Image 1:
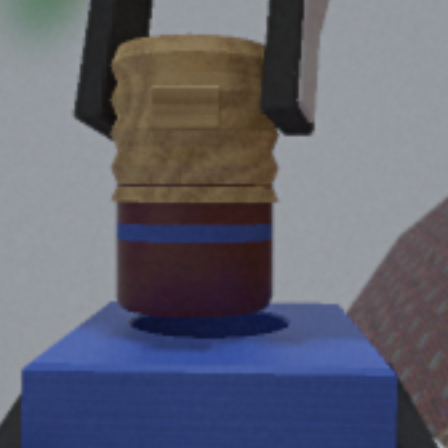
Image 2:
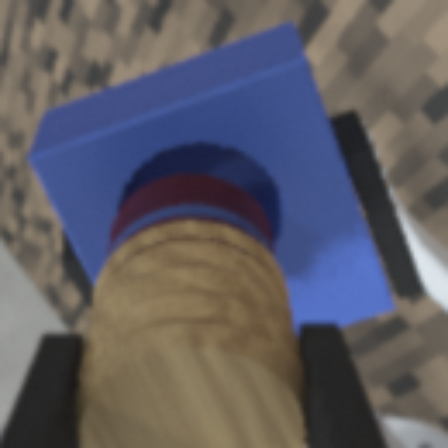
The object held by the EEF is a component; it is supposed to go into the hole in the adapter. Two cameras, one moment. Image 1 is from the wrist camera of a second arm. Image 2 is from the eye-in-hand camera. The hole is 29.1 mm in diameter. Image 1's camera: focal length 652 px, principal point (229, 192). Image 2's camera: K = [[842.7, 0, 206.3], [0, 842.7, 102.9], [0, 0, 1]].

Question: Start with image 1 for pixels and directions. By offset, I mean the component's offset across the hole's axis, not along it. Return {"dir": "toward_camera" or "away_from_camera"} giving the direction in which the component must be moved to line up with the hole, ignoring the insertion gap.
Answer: {"dir": "away_from_camera"}
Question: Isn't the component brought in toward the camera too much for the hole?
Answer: Yes
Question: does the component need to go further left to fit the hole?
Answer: no
